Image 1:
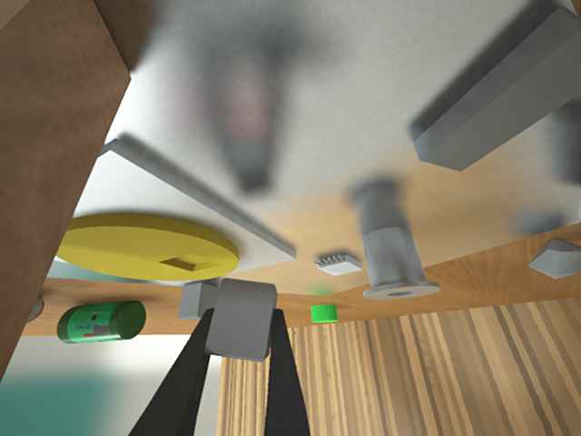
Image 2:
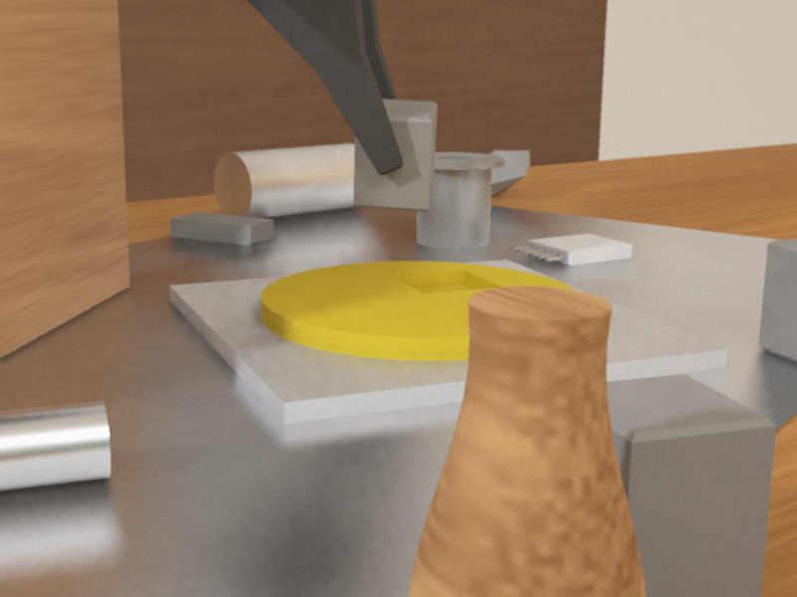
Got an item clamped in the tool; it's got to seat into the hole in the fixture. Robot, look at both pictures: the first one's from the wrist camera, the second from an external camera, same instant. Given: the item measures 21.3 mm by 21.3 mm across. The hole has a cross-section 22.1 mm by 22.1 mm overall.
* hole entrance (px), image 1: (191, 263)
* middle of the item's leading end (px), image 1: (252, 285)
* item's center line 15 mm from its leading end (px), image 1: (245, 322)
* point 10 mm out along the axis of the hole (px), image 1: (188, 282)
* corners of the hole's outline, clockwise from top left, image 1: (157, 262), (189, 253), (222, 264), (192, 271)
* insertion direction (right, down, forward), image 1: [-0.05, -0.88, 0.47]
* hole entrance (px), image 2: (445, 281)
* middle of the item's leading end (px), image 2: (394, 198)
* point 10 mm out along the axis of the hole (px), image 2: (446, 244)
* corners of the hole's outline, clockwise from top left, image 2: (390, 275), (464, 269), (502, 287), (424, 294)
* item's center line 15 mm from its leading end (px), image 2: (396, 148)
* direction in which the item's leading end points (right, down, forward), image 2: [-0.03, 0.92, 0.40]
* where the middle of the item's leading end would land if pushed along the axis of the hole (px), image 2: (393, 253)
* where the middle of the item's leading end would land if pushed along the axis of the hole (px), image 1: (253, 249)
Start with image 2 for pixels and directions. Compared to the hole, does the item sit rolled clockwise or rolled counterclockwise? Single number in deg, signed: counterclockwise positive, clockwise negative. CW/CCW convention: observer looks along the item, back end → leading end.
-28
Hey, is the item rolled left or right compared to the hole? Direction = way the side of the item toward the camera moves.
left
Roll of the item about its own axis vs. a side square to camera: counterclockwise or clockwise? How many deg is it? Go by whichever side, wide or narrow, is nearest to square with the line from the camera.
5 deg clockwise
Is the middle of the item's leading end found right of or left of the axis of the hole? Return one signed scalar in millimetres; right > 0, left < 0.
-14.6
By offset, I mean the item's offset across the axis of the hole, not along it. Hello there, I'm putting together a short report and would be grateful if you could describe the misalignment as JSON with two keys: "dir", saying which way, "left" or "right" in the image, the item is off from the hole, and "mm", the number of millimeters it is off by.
{"dir": "left", "mm": 14.6}
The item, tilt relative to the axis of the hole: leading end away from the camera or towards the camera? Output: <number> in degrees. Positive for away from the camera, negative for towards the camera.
10
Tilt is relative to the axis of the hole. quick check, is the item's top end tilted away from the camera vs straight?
no
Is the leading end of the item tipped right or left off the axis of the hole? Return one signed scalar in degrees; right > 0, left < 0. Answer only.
-1
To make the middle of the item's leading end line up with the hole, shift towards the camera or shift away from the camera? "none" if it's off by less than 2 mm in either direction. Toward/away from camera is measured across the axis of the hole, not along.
towards
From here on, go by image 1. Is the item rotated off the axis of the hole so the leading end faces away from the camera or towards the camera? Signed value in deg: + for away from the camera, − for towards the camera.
-5
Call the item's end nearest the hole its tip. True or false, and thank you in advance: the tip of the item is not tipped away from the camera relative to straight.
True
